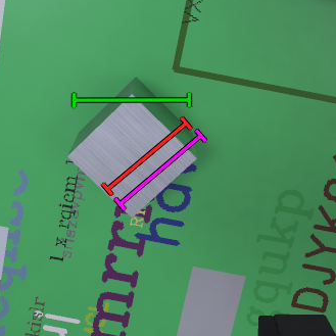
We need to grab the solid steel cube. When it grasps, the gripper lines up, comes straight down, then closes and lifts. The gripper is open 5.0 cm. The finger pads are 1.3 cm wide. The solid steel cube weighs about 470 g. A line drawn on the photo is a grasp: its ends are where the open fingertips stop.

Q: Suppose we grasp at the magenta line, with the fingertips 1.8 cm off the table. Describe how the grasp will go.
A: It's held firmly, and lifts cleanly.
